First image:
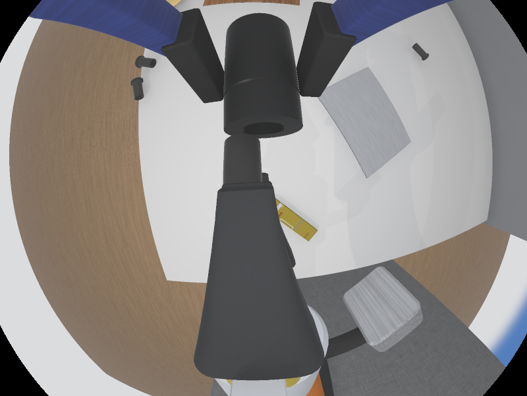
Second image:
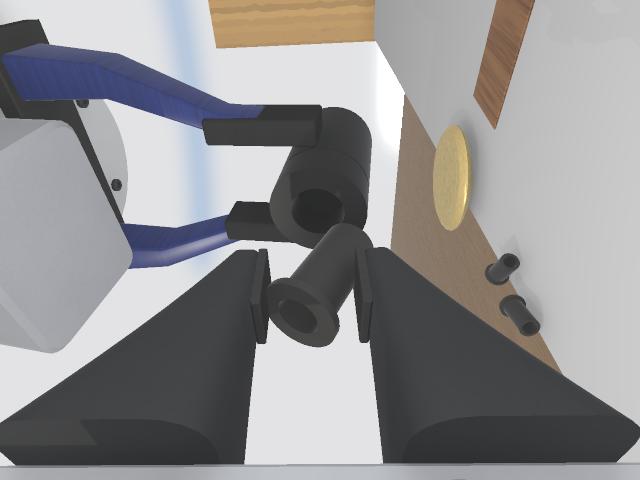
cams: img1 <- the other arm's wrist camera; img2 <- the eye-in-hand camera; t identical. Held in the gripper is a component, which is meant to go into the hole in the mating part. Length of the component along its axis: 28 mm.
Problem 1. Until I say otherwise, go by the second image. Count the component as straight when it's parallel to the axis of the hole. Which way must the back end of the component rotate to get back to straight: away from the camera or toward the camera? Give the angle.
Toward the camera, 3°
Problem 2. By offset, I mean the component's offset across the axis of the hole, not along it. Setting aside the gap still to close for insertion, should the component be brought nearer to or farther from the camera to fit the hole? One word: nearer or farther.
nearer
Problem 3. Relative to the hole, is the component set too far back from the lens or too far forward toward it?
Too far back from the lens, 7 mm.
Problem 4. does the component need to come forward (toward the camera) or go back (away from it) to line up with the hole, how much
forward, 7 mm
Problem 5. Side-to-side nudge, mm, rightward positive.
-10 mm
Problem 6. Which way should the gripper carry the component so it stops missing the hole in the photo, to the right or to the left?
It should carry it to the left.
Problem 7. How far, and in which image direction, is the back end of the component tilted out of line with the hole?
20° to the left
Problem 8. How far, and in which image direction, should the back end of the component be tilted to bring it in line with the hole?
20° to the right
